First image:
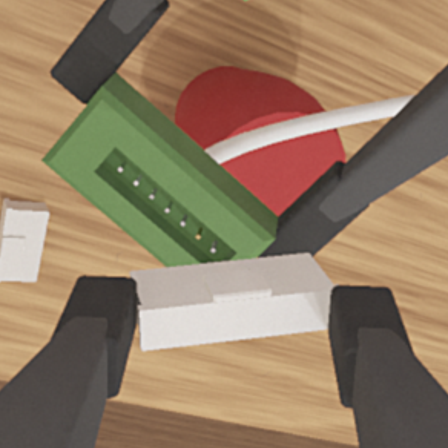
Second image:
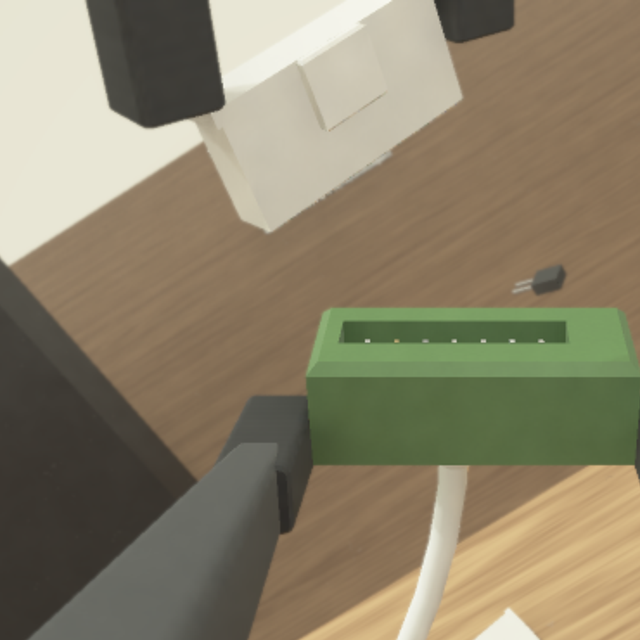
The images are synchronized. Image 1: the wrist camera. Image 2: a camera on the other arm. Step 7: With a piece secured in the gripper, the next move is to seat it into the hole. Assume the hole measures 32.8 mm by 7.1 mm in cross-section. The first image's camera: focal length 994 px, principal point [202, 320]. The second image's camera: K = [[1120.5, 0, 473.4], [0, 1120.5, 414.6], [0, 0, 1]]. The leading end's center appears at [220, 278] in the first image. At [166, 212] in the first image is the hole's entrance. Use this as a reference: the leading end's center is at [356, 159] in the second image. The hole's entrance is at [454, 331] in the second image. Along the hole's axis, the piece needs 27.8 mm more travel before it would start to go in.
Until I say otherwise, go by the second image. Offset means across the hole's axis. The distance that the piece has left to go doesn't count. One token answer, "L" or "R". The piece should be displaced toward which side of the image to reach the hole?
R
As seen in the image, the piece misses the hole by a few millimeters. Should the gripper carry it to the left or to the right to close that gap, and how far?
To the right, 12.5 mm
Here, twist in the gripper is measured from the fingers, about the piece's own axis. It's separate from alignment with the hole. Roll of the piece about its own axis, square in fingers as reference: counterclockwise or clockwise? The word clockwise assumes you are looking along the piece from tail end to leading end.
Counterclockwise
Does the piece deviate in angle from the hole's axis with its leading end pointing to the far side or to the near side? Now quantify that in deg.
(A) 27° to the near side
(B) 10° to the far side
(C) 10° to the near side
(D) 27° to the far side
B
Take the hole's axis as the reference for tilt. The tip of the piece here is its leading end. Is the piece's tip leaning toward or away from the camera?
It's leaning away from the camera.
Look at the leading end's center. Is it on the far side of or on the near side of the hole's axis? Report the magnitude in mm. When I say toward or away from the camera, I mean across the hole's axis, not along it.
Near side, 6.6 mm
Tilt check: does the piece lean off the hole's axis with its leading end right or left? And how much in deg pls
Right, 16°
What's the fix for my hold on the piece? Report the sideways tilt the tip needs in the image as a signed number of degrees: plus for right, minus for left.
-16°
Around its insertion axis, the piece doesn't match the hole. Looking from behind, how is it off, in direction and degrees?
Counter-clockwise by 42°
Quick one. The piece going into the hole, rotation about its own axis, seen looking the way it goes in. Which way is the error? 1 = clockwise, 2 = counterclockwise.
2
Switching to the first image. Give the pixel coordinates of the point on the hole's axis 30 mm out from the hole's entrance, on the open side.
[141, 267]
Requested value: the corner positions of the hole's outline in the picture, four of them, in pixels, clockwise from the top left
[115, 146], [237, 253], [214, 276], [93, 171]
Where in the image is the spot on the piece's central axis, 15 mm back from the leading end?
[241, 315]
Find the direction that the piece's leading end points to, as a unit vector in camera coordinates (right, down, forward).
[-0.21, -0.45, 0.87]
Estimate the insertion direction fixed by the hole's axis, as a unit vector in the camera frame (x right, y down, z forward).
[0.11, -0.42, 0.90]
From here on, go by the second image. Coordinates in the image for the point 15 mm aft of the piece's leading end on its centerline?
[313, 48]
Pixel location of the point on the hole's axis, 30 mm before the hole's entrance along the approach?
[452, 125]
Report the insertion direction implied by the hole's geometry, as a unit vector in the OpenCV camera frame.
[0.00, 0.86, 0.51]
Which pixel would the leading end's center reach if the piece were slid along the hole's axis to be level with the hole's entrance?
[366, 355]
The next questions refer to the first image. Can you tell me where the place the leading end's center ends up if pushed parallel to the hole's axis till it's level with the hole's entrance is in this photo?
[234, 226]
